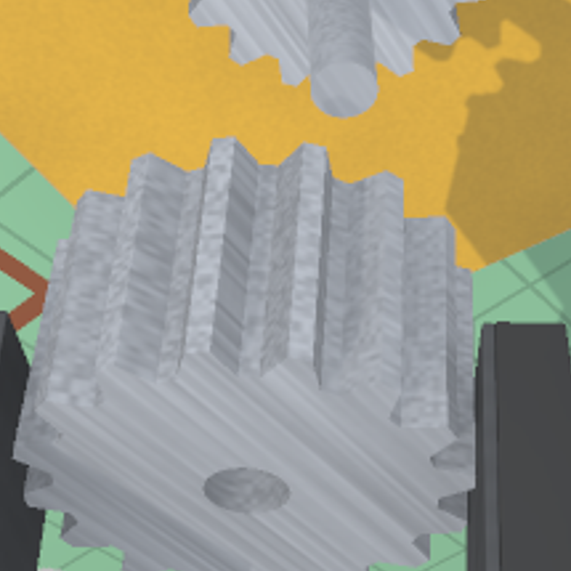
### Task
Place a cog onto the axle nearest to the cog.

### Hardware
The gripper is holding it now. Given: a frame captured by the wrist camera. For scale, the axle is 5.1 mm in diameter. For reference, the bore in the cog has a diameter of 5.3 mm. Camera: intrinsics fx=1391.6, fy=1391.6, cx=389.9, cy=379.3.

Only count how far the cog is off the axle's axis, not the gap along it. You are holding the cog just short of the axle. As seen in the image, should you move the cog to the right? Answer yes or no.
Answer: Yes
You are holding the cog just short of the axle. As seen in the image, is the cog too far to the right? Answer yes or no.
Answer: No
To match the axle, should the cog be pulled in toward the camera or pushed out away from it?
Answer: Pulled in
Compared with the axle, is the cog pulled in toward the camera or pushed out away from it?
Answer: Pushed out
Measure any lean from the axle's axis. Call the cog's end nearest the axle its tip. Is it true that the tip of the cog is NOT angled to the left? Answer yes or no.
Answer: yes
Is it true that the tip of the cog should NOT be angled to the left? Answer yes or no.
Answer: no
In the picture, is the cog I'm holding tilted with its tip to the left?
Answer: No
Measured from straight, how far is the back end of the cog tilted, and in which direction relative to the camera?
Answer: 6°, away from the camera
